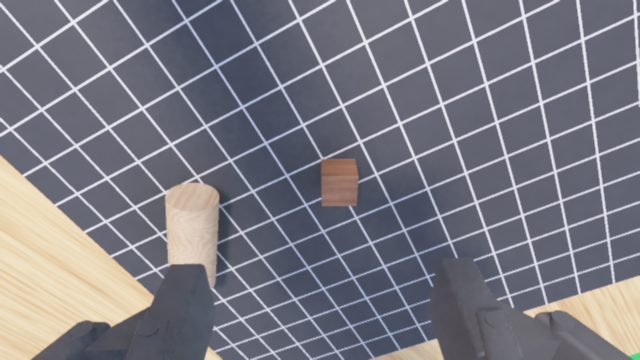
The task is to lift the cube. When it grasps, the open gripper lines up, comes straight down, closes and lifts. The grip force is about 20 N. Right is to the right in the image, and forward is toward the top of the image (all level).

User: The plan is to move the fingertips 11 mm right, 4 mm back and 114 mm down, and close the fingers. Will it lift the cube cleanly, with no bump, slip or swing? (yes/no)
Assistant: no

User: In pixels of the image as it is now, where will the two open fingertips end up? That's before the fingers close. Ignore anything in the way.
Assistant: (280, 140) and (394, 138)
